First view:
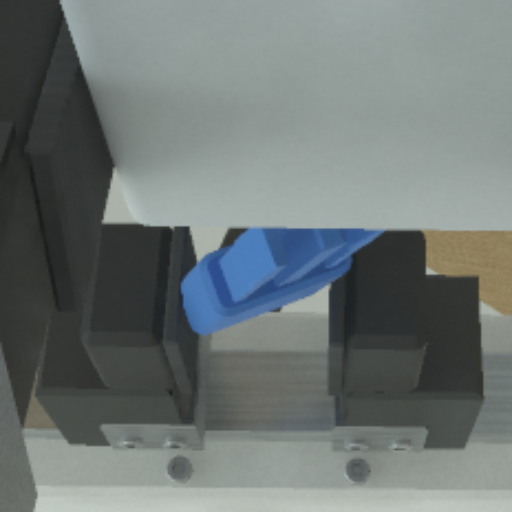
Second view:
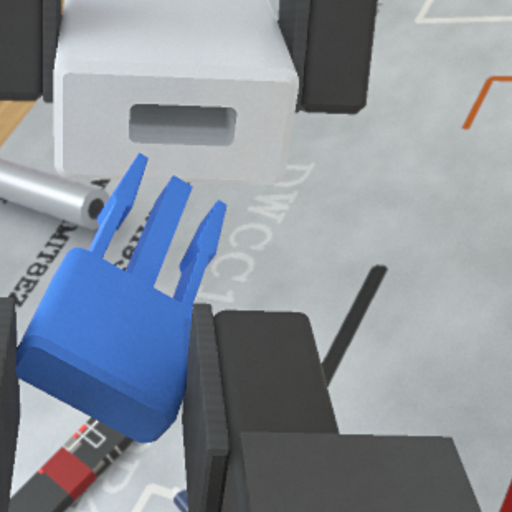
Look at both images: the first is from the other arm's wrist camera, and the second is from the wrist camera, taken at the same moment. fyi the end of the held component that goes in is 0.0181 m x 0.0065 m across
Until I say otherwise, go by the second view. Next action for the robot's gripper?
Swing the held component's tail end 17.1° to the right and 6.5° toward the viewer, pivoting on its tip. Turn it 24.7° anticlockwise, as seen from its tail end. Shift the held component 2.5 mm to the right and 0.5 mm toward the viewer. Then guide it straight in.
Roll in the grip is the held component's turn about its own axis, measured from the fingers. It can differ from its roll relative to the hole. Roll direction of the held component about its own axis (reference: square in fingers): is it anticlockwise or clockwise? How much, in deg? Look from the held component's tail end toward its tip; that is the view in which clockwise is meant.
Clockwise, 23.5°
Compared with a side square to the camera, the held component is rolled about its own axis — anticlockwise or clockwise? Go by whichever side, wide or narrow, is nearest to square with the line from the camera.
Clockwise
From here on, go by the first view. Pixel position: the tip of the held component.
(326, 222)
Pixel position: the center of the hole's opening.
(348, 146)
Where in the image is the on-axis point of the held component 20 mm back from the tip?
(287, 254)
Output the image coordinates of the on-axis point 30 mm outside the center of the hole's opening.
(344, 249)
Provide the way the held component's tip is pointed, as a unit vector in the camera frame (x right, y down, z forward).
[0.30, -0.35, -0.89]
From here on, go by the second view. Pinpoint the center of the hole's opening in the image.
(182, 125)
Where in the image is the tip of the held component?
(174, 192)
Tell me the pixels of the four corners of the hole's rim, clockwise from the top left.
(129, 103), (237, 107), (233, 146), (128, 142)
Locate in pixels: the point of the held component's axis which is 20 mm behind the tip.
(141, 273)
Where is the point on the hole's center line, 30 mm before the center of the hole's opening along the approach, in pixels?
(192, 208)
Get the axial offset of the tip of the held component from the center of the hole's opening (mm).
23.3 mm
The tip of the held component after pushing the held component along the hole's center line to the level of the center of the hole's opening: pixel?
(168, 129)
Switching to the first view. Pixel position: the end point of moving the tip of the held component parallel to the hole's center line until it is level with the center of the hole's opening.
(326, 138)
